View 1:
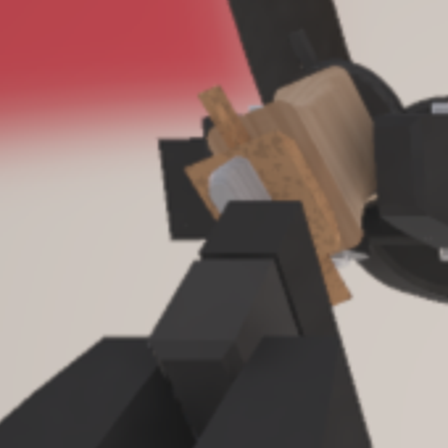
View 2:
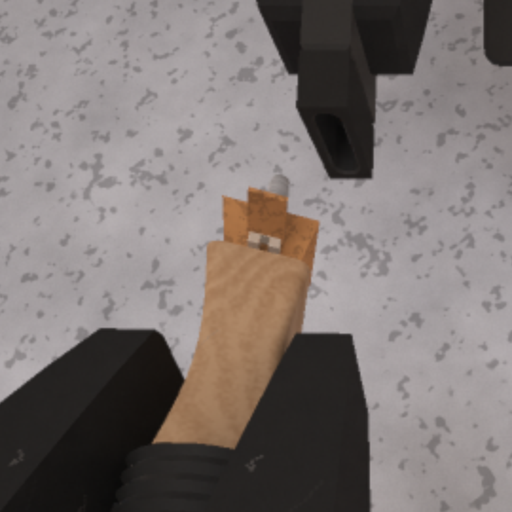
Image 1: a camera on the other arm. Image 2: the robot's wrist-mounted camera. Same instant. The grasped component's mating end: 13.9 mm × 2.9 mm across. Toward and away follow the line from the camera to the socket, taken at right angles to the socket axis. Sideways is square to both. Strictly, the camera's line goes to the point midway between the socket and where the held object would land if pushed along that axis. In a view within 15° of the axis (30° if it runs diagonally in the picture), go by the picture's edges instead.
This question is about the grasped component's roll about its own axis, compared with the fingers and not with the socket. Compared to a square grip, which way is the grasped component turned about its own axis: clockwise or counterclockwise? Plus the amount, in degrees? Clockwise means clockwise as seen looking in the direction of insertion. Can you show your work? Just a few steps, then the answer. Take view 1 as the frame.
Across its leading end, its midline runs from [214, 185] to [268, 272]
Square in the fingers, that would run from [230, 182] to [252, 275]
So it's rolled about 20° clockwise
So: 20 degrees clockwise
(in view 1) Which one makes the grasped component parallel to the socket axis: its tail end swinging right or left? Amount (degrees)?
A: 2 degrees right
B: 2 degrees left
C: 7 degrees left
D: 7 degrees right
C
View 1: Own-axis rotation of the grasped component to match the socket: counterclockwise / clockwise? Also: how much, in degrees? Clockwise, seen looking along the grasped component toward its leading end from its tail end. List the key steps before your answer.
Across its leading end, its midline runs from [214, 185] to [268, 272]
Matched to the socket, that would run from [230, 182] to [252, 275]
So it's rolled about 20° clockwise
So: 20 degrees counterclockwise
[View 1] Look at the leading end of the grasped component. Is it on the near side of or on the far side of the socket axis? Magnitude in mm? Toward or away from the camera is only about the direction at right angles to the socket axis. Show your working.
View 1: leading end at [242, 230], socket at [289, 274]
View 2: leading end at [279, 201], socket at [337, 146]
Let g be the gap along the axis, d the offset away from view 1's camera, and s the offset to the right in view 1
s ≈ -6.5 mm
In view 1 it looks 2.5 mm out along the axis: 0.64 g - 0.77 d - 0.04 s = 2.5
In view 2 it looks -8.3 mm across the axis (right is positive): -0.78 d + 0.62 s = -8.3
Solving: g = 10.1 mm, d = 5.5 mm
So: 5.5 mm to the far side
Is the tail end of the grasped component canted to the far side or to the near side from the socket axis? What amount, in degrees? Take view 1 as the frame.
13 degrees to the far side
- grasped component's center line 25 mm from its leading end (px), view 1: [301, 175]
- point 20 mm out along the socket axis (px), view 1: [330, 182]
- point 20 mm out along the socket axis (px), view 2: [331, 262]
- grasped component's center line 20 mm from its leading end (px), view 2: [256, 306]
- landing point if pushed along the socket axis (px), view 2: [283, 143]
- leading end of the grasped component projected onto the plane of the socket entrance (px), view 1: [215, 280]
